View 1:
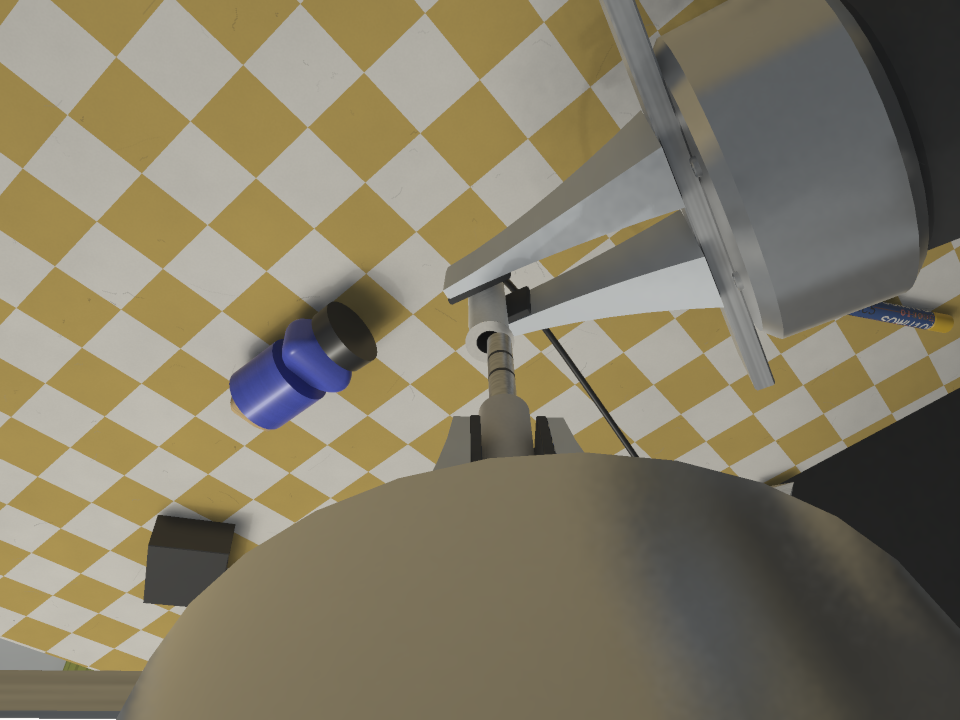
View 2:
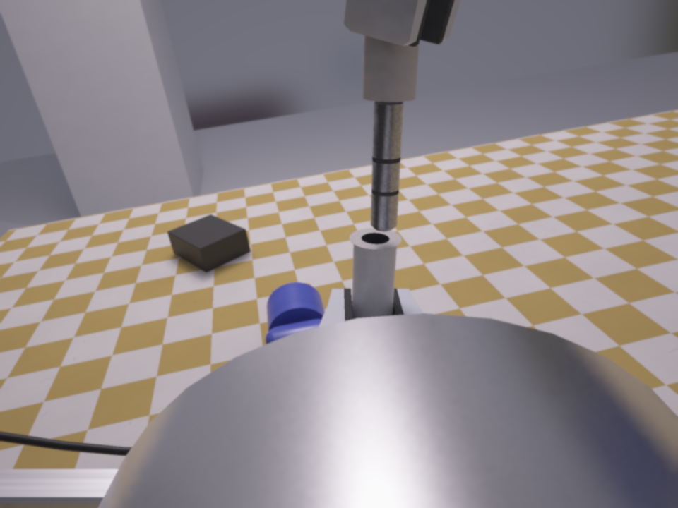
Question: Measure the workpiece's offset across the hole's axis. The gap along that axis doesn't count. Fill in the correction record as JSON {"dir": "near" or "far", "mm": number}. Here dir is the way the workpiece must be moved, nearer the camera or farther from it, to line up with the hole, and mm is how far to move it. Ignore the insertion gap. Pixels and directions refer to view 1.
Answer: {"dir": "far", "mm": 2.8}
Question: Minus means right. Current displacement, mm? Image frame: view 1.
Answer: -2.4 mm
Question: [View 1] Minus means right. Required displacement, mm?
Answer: 2.4 mm
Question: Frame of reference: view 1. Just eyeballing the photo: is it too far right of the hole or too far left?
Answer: It's too far right.
